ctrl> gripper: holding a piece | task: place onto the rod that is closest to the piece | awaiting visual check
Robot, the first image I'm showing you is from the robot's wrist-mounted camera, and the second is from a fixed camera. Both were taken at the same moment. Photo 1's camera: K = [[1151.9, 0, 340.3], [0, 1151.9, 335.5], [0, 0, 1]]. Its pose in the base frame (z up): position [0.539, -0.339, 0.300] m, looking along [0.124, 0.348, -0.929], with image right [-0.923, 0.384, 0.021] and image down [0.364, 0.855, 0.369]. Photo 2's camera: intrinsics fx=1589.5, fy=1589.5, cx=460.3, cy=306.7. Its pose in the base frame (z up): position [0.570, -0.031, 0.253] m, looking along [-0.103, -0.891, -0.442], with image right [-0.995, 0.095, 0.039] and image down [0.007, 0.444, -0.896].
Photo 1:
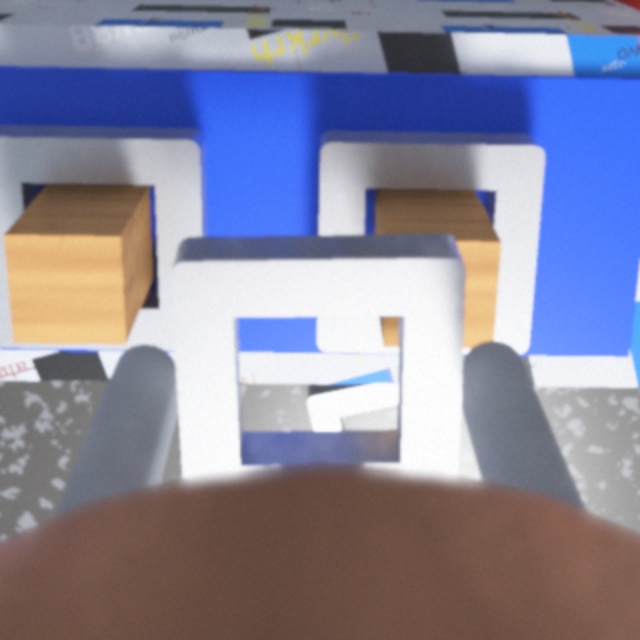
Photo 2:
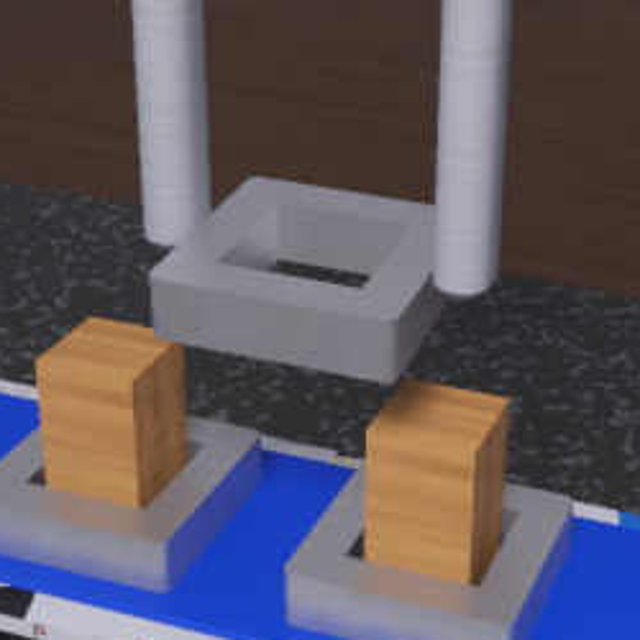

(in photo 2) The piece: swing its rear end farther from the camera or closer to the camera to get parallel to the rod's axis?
Farther
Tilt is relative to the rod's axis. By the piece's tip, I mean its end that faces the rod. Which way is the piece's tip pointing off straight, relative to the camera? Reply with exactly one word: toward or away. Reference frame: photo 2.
away
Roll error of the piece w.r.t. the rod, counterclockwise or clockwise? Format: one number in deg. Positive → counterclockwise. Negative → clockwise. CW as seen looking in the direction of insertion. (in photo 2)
1
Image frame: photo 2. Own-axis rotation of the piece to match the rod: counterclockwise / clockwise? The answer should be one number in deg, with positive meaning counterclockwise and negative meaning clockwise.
-1
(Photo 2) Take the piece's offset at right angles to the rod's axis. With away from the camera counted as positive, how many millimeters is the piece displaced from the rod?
3.5 mm
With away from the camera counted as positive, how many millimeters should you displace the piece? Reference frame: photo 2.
-3.5 mm
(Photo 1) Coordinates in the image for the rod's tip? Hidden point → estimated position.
(441, 295)
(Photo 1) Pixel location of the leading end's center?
(319, 360)
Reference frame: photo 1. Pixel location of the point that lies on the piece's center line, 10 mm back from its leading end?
(319, 389)
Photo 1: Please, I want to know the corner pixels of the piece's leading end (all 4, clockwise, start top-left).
(177, 235), (457, 232), (447, 473), (192, 477)
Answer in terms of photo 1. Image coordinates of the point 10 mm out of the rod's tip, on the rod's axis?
(447, 316)
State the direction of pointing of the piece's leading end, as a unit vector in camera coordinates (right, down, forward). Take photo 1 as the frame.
[-0.03, -0.41, 0.91]
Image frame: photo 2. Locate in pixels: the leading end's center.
(317, 302)
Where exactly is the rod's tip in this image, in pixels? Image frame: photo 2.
(439, 414)
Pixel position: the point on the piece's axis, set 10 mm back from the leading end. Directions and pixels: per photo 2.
(317, 249)
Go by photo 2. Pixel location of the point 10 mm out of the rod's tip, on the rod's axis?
(441, 363)
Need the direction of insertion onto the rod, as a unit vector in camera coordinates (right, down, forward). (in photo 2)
[-0.04, 0.90, 0.44]
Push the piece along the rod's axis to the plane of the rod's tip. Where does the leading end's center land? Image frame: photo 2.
(317, 402)
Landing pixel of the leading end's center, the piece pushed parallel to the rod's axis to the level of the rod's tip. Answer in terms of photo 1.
(318, 316)
